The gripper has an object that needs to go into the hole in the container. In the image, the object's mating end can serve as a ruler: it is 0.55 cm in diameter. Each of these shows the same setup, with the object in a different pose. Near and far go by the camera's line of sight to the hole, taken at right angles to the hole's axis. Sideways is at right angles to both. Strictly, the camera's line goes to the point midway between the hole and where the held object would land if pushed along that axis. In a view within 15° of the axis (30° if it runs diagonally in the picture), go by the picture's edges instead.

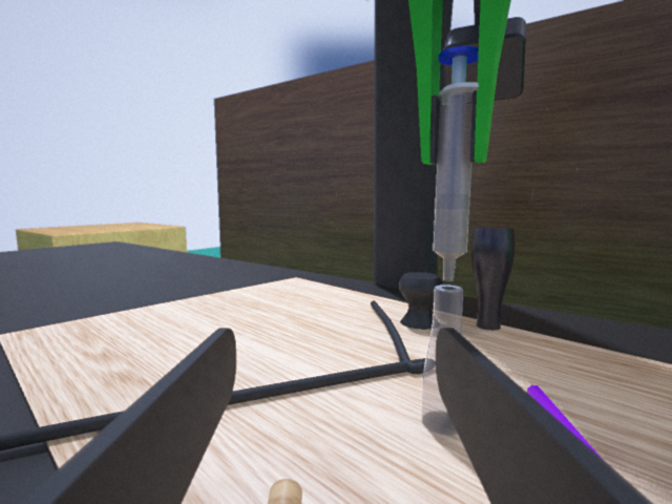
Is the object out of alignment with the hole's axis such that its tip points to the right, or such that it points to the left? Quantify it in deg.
0°
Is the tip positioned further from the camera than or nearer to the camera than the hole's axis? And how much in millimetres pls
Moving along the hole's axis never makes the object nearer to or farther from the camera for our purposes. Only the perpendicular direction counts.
further, 2.0 mm
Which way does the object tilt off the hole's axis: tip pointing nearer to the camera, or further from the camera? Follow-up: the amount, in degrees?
nearer, 2°
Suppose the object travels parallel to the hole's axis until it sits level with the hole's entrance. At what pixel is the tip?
(448, 286)

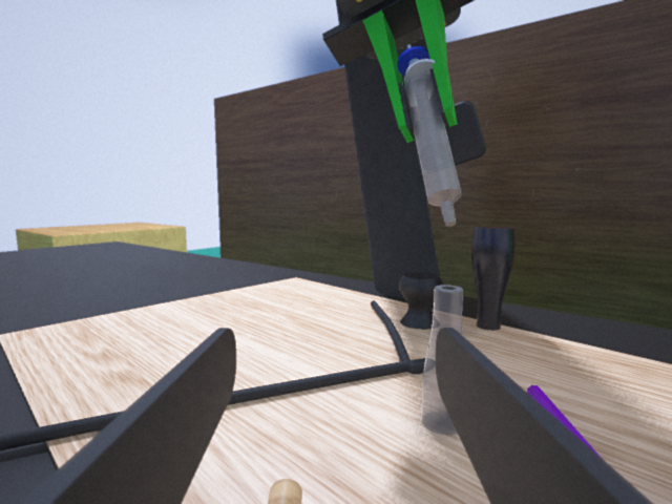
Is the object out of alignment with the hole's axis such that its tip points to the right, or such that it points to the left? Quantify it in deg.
right, 13°
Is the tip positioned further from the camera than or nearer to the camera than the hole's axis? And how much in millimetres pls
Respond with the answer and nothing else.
nearer, 2.3 mm
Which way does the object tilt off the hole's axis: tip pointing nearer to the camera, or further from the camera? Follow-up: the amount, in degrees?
nearer, 29°
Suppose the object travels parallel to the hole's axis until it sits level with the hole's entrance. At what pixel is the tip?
(448, 289)

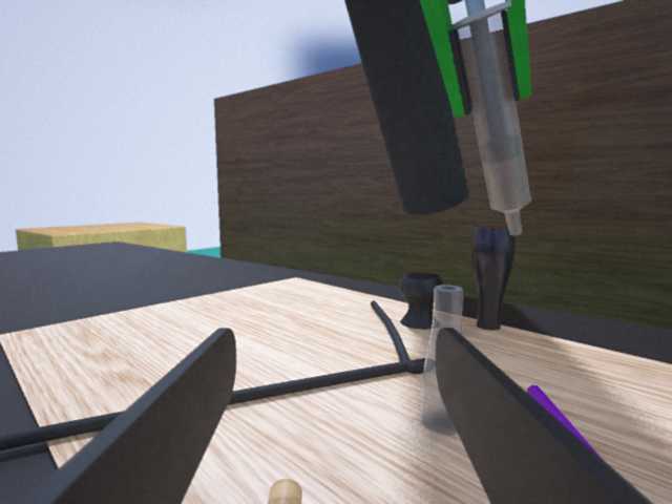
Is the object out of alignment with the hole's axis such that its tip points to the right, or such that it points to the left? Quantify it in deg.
right, 13°
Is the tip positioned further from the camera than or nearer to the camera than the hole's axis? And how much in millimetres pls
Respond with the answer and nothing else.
nearer, 3.5 mm
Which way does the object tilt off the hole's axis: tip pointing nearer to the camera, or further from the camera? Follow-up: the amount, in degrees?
further, 19°
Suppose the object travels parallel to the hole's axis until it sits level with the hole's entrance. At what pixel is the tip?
(511, 295)

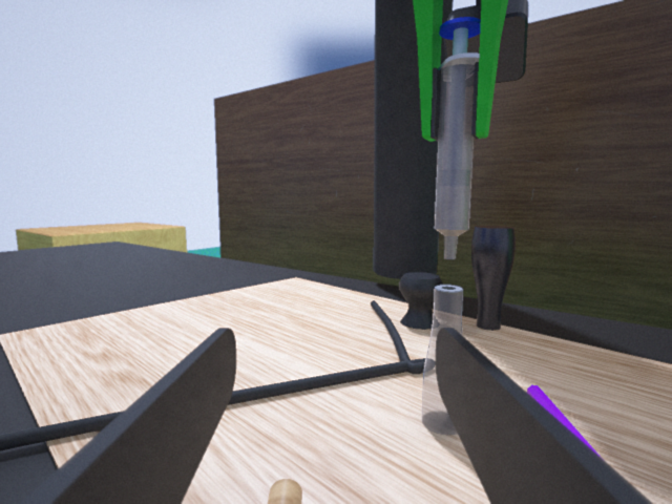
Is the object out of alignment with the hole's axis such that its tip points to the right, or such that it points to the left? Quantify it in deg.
0°
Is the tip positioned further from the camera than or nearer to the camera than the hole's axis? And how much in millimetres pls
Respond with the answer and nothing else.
0.0 mm
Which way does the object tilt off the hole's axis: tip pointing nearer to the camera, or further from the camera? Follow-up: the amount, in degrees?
nearer, 2°
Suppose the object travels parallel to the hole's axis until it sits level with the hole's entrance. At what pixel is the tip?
(448, 288)

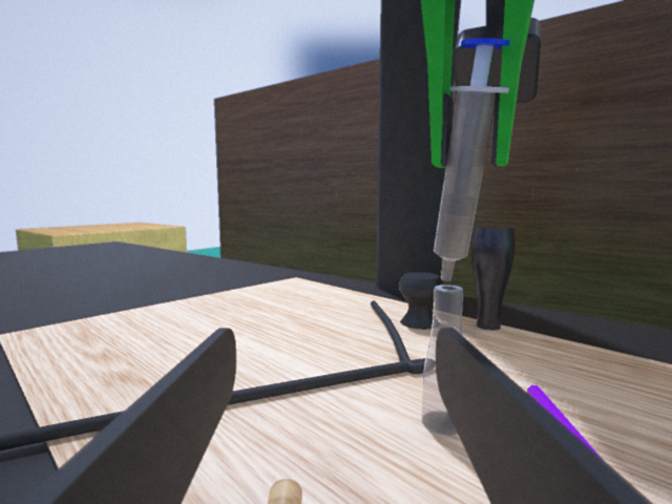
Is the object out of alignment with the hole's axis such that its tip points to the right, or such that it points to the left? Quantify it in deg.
left, 6°
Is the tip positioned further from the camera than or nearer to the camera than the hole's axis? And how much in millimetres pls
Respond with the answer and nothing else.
further, 4.6 mm
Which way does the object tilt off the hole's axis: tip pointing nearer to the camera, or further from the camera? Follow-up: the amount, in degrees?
further, 12°
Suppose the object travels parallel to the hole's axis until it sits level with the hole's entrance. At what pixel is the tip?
(445, 285)

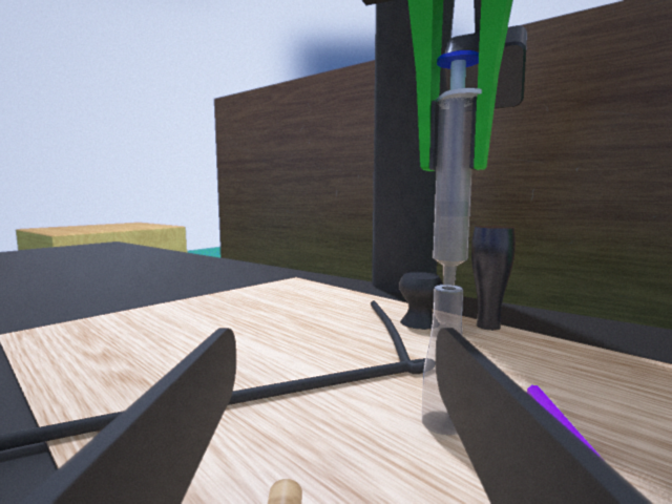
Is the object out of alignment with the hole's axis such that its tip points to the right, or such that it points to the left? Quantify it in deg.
0°
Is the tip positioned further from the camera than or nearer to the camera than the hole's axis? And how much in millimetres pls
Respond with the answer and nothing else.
0.0 mm
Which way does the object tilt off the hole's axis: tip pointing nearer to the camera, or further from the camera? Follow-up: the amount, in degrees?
0°
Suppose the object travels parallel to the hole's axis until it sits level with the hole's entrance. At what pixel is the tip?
(448, 288)

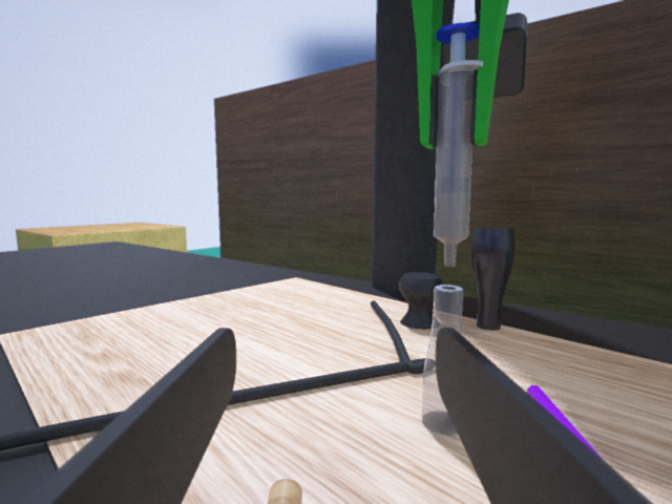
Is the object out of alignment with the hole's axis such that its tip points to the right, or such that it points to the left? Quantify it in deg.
0°
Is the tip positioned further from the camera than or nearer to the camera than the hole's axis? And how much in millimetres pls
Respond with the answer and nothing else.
nearer, 0.3 mm
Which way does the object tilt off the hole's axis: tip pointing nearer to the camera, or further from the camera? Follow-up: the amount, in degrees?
0°
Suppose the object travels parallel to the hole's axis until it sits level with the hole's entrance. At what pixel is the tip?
(448, 288)

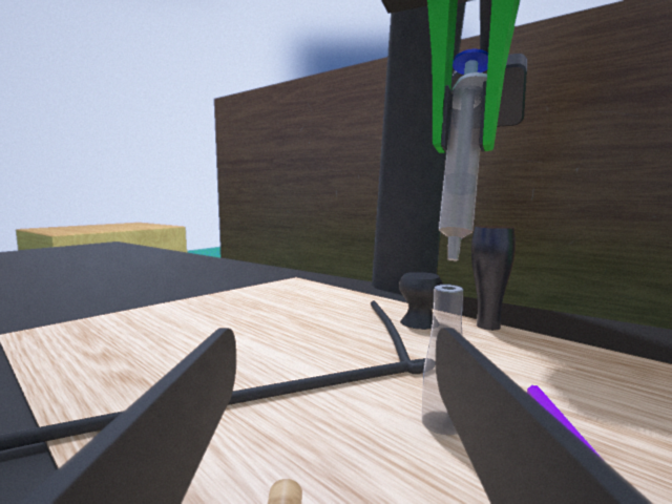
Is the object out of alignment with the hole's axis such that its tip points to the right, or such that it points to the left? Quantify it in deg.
left, 3°
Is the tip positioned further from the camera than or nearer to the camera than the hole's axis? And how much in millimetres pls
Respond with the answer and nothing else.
further, 1.1 mm
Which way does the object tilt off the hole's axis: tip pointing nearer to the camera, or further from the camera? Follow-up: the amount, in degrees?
nearer, 18°
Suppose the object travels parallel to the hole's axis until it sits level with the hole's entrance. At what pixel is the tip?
(451, 287)
